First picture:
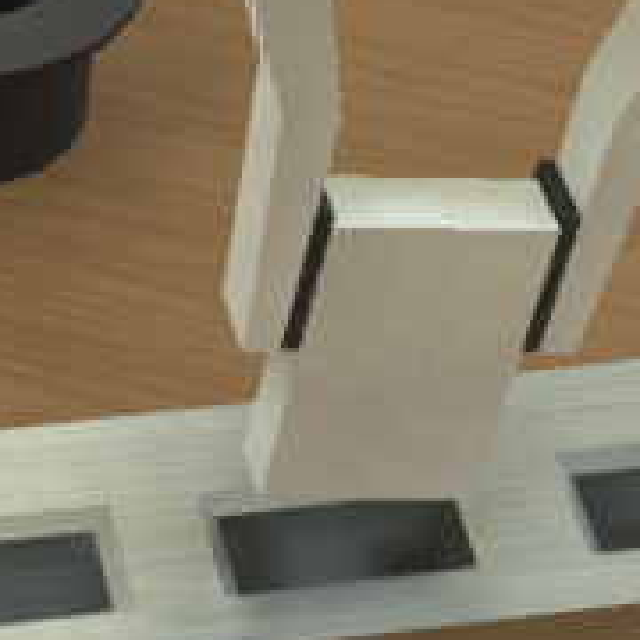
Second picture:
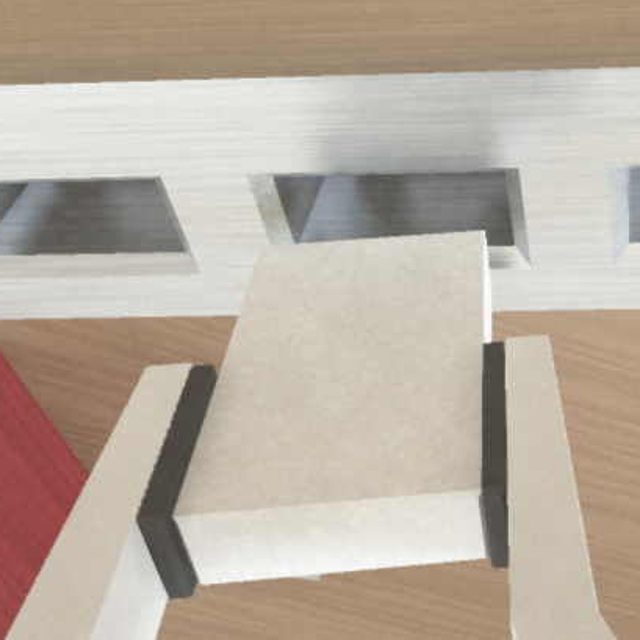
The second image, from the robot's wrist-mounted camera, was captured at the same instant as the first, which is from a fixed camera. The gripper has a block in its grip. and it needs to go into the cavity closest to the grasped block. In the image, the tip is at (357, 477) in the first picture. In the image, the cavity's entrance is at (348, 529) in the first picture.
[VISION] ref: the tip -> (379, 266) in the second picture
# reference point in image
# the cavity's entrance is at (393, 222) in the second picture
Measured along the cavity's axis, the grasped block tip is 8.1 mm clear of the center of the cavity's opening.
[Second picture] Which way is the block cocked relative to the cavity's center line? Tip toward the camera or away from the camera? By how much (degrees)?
Away, 8°

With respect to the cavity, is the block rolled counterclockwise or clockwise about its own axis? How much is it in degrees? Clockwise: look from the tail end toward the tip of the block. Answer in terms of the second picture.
Clockwise, 2°

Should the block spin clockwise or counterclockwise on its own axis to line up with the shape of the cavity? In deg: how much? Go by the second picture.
Counterclockwise, 2°

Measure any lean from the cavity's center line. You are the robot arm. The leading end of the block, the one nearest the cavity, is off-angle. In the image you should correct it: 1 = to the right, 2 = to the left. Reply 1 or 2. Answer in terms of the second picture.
1

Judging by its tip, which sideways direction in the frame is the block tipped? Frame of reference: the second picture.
Left
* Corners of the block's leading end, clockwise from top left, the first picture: (247, 455), (449, 455), (467, 499), (262, 500)
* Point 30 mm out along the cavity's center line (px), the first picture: (384, 341)
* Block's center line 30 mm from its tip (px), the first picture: (420, 259)
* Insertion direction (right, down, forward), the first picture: [-0.03, 0.62, 0.79]
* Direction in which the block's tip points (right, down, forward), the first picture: [-0.13, 0.71, 0.69]
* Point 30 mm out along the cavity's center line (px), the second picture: (335, 426)
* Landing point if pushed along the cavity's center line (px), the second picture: (393, 219)
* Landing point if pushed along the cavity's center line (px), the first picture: (347, 526)
